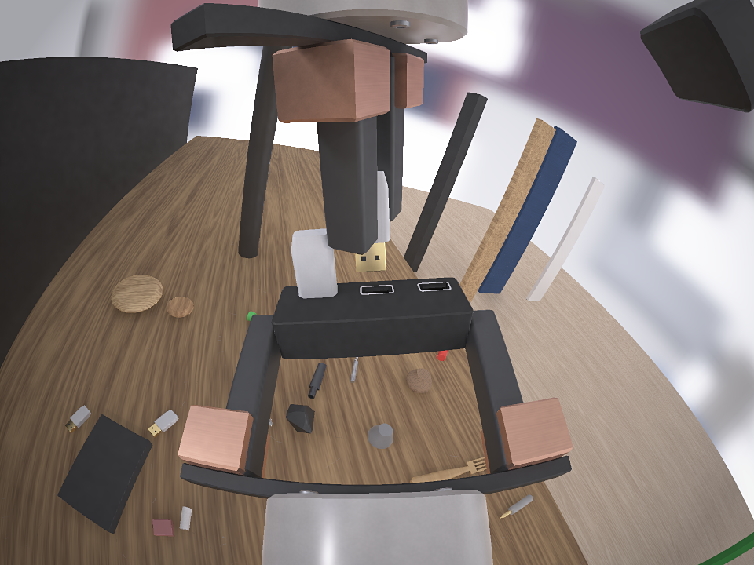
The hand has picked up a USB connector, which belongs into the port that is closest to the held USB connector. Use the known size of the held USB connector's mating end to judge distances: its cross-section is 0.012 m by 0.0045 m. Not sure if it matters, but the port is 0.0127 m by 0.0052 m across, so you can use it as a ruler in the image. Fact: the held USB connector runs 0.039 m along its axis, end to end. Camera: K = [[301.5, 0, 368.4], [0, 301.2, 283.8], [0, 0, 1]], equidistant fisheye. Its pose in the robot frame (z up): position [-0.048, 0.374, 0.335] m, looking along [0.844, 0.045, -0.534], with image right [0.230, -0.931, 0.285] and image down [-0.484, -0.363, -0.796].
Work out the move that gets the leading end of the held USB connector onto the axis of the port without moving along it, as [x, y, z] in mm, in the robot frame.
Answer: [-0.7, -2.4, 0.8]
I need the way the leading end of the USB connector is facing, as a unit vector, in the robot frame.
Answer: [-0.10, -0.36, -0.93]
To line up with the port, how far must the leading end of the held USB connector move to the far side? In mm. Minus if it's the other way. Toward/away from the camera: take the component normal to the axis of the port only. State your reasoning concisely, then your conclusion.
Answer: Leading end at [370, 269], port at [376, 289]
Gap along the axis ≈ 9.0 mm
Pushed straight in, it lands at [371, 288]
Its miss has a component of 1.6 px to the far side
Scale that way ≈ 1.3 px/mm
Offset = 1.6 / 1.3 = 1.2 mm
So: -1.2
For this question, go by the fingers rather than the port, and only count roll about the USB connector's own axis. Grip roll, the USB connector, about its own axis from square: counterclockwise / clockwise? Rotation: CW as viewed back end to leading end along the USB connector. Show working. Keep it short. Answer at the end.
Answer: Across its leading end, its midline runs from [356, 270] to [385, 268]
Square in the fingers, that would run from [357, 268] to [384, 271]
So it's rolled about 27° counterclockwise
So: counterclockwise
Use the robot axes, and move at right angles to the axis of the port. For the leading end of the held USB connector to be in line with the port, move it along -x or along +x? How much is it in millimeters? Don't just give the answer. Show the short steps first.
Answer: Move right ≈ 2.3 mm, along [0.23, -0.92, 0.32]
Move to the far side ≈ -1.3 mm, along [0.97, 0.23, -0.03]
x: 2.3 × 0.23 + -1.3 × 0.97 = -0.7 mm
So: -x, 0.7 mm
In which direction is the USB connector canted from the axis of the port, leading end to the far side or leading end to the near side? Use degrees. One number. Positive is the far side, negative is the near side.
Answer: -9
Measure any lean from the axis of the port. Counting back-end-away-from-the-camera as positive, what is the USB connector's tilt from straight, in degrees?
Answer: 9 degrees
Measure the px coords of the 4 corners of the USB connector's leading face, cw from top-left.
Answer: [356, 268], [385, 267], [386, 270], [355, 272]
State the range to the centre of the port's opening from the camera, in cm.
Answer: 12.6 cm
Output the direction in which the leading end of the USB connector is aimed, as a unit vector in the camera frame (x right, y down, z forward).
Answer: [0.05, 0.92, 0.39]
